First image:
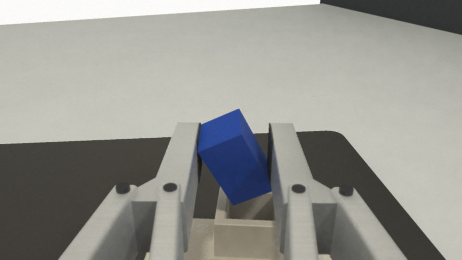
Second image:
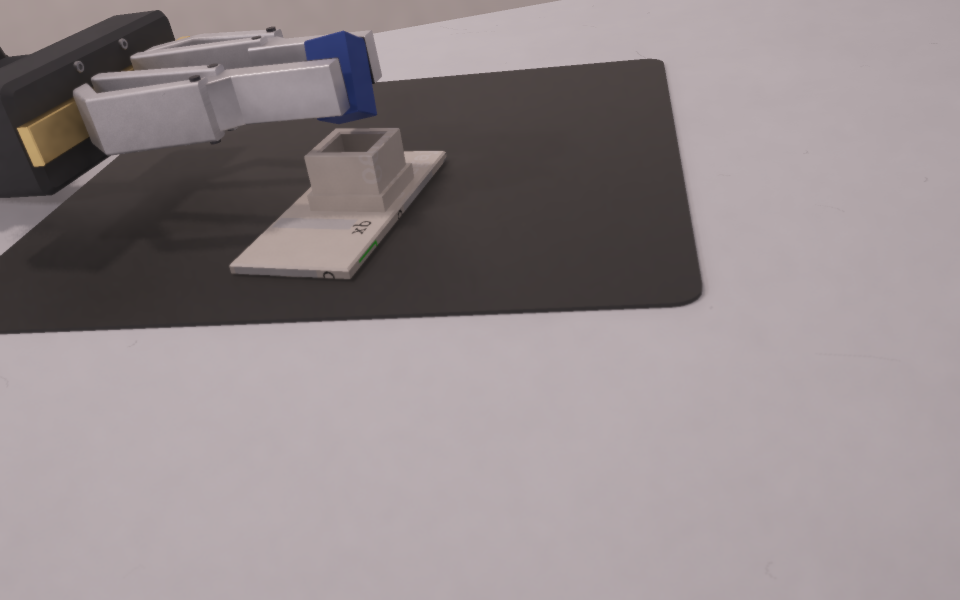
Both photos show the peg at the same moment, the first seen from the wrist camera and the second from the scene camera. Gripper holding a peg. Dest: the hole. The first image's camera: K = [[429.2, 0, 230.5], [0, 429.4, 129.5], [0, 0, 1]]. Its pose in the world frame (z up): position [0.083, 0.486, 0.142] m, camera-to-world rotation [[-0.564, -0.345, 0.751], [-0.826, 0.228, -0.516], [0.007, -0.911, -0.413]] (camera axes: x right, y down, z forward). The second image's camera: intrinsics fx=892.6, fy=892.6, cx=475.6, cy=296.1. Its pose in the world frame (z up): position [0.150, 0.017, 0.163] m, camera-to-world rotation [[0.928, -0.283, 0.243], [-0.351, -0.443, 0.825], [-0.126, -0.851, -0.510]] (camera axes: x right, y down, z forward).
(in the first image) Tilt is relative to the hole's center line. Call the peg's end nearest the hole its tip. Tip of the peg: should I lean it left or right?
Left.
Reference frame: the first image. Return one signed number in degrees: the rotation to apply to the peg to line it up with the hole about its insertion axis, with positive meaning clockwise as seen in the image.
3
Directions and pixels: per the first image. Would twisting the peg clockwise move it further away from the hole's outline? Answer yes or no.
No
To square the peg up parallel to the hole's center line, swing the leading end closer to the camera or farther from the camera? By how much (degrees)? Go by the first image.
12° closer
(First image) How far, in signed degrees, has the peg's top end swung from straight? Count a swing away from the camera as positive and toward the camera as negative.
-12°
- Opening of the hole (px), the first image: (251, 204)
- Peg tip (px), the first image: (252, 184)
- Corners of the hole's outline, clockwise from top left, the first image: (229, 190), (274, 192), (276, 219), (226, 217)
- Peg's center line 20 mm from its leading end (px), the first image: (233, 152)
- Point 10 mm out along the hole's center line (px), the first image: (252, 185)
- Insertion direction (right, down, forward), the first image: [-0.01, 0.91, 0.41]
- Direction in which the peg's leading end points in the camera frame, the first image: [0.43, 0.74, 0.51]
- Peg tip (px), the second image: (347, 118)
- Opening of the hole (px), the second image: (352, 141)
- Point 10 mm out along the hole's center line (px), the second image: (348, 119)
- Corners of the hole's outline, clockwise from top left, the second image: (319, 151), (340, 132), (385, 131), (365, 151)
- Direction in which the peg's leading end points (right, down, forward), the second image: [0.17, 0.99, 0.05]
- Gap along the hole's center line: 10.6 mm
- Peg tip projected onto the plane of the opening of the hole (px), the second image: (352, 141)
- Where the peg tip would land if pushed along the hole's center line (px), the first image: (251, 204)
